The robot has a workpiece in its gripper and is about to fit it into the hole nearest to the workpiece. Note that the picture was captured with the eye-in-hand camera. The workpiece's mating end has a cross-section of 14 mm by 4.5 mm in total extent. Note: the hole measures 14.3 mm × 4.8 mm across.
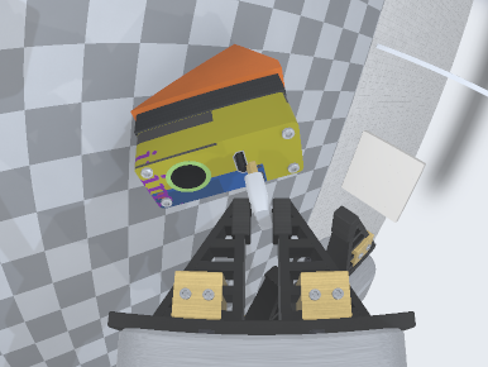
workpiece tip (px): (253, 171)
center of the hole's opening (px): (240, 162)
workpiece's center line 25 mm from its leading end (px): (263, 217)
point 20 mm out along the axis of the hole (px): (248, 194)
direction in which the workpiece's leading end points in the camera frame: [-0.19, -0.75, 0.63]
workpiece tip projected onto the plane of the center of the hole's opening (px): (248, 153)
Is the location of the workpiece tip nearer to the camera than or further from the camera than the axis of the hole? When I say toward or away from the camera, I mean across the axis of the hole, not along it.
nearer
